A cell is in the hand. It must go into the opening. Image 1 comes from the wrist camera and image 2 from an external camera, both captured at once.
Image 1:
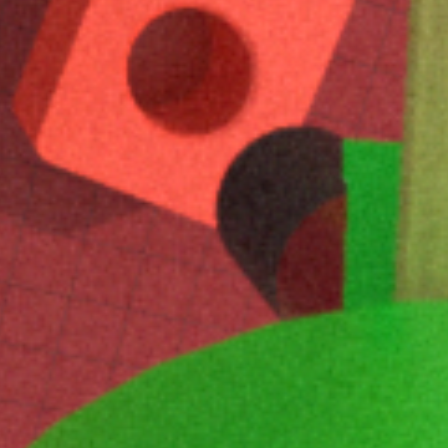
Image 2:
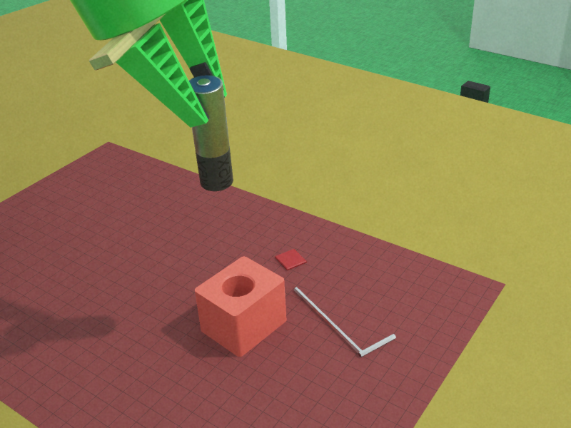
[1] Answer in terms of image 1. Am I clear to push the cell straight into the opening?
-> No. Tilt the cell's back end 5° toward the top of the picture, pivoting on its tip. Move the cell 6 mm right and 2 mm toward the top of the picture. Then push it straight in.
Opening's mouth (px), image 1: (191, 74)
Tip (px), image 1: (294, 205)
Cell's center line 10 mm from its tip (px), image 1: (320, 231)
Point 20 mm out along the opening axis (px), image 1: (217, 93)
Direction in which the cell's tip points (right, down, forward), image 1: [-0.40, -0.46, 0.79]
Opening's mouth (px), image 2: (237, 284)
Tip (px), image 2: (216, 181)
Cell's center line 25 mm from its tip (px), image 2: (212, 149)
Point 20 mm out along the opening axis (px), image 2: (235, 262)
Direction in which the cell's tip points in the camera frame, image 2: [0.04, 0.76, 0.65]
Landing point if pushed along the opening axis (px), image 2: (229, 285)
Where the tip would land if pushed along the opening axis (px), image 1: (161, 89)
